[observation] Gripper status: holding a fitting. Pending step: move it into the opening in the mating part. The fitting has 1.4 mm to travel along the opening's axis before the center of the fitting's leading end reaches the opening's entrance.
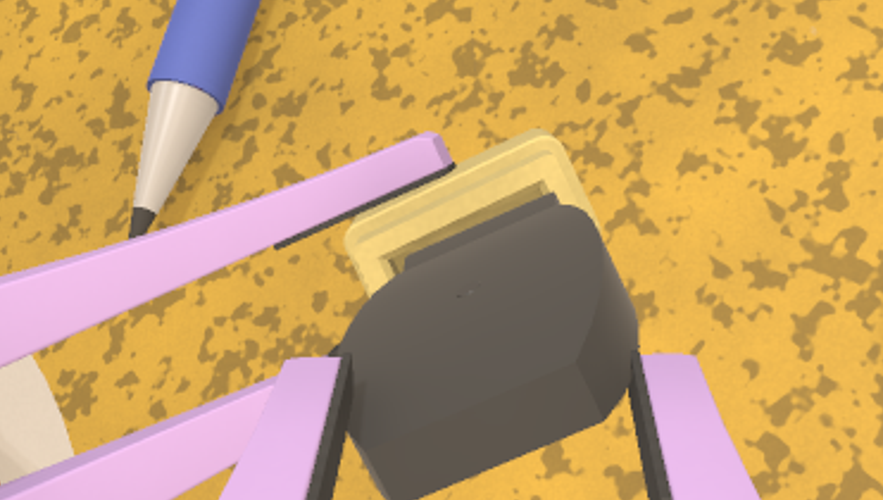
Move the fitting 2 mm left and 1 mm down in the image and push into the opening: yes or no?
No. Tilt the fitting's rear end 12° up in the image, pivoting on its tip. Then make that move, and push it straight in.
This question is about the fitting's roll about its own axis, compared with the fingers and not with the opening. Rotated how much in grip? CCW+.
+24°
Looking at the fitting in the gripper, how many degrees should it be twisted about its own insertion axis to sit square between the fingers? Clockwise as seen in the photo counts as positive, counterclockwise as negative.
24°
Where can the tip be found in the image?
(488, 240)
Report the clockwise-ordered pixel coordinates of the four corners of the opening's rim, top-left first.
(387, 261), (539, 188), (560, 231), (407, 303)
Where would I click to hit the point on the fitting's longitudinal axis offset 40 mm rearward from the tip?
(484, 414)
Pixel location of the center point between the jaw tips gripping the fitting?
(491, 374)
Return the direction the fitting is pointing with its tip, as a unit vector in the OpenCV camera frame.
[-0.01, -0.28, 0.96]
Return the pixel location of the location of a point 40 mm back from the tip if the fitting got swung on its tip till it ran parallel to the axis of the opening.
(499, 307)
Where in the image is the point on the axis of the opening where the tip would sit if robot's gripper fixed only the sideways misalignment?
(473, 248)
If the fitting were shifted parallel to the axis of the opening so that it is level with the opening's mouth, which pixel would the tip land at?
(488, 238)
